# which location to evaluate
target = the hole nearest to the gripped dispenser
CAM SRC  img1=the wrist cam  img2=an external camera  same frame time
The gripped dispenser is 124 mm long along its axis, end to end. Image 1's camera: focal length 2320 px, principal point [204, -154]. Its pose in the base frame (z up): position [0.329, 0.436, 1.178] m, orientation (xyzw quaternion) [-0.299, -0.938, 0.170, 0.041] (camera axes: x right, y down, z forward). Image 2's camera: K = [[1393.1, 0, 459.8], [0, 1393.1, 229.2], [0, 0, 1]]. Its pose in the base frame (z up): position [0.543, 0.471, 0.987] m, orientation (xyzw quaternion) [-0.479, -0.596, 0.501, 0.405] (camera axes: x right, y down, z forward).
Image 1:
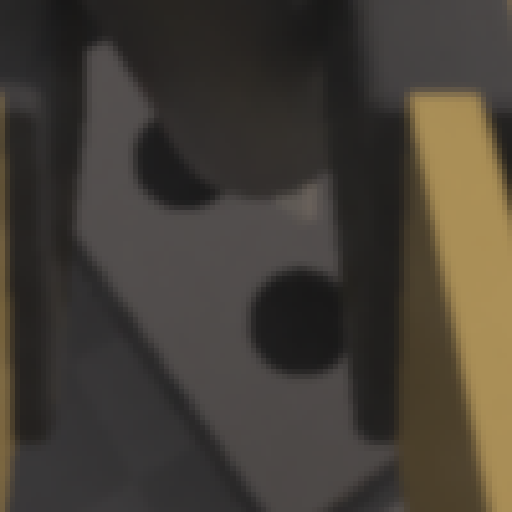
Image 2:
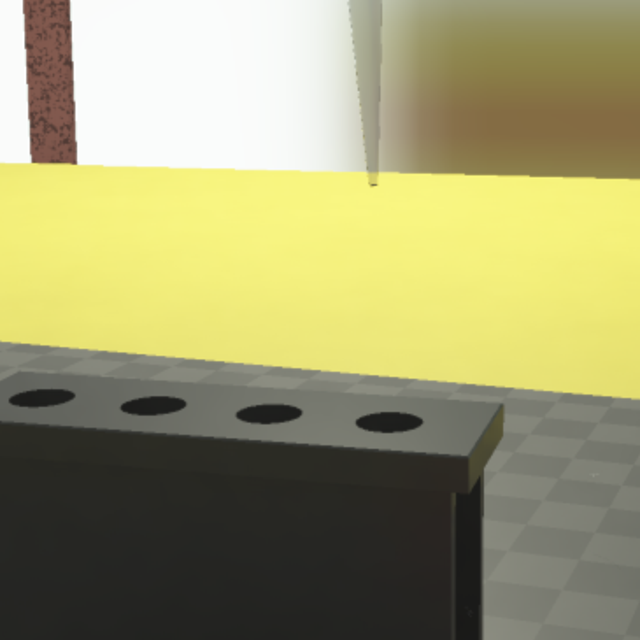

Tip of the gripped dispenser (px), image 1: [305, 214]
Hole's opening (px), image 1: [301, 321]
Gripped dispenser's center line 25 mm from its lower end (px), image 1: [287, 170]
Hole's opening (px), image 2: [389, 422]
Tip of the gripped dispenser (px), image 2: [373, 185]
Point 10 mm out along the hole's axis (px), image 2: [389, 370]
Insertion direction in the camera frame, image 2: [0.00, 0.99, 0.17]
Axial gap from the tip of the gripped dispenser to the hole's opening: 44.0 mm
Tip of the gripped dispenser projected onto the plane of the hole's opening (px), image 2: [375, 417]
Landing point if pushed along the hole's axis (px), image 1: [299, 288]
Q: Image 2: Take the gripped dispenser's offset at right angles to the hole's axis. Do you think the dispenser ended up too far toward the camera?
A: No
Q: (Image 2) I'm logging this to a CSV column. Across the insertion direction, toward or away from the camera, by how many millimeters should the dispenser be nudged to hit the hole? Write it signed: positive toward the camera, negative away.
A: 2.8
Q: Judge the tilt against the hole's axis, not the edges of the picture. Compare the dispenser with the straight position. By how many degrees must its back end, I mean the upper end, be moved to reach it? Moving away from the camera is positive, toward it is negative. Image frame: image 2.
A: +5°
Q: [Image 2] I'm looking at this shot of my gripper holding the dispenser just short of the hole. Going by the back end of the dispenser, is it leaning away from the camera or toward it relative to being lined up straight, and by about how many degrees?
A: Toward the camera, 5°
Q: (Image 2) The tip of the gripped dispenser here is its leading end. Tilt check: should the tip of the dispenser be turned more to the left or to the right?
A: left
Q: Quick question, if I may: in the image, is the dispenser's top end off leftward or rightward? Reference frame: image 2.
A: It is off 2° leftward.
